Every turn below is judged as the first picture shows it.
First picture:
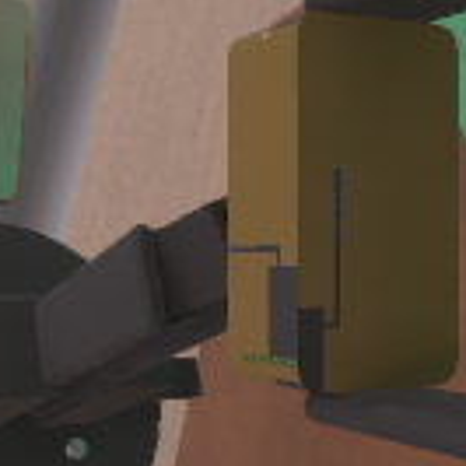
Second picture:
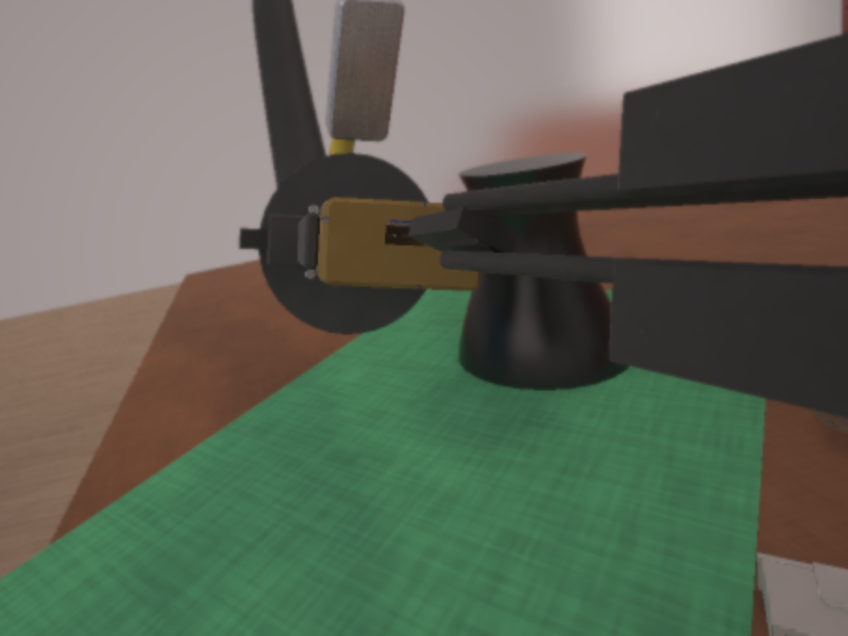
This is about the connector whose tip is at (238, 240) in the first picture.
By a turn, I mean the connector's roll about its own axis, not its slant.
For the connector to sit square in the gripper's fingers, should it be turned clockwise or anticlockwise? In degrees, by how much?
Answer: Clockwise, 20 degrees
